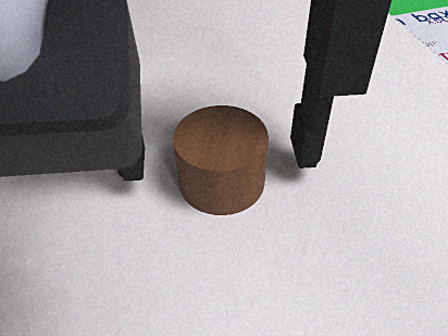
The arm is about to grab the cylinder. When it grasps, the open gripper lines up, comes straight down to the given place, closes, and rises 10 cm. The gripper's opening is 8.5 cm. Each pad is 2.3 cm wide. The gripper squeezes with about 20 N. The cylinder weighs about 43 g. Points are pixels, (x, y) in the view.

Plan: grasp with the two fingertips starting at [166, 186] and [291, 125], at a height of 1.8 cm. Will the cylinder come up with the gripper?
Yes
